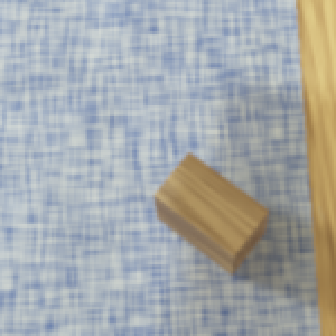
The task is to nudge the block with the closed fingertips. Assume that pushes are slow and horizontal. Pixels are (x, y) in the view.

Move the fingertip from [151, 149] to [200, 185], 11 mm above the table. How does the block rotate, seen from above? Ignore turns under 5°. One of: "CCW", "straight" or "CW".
CW
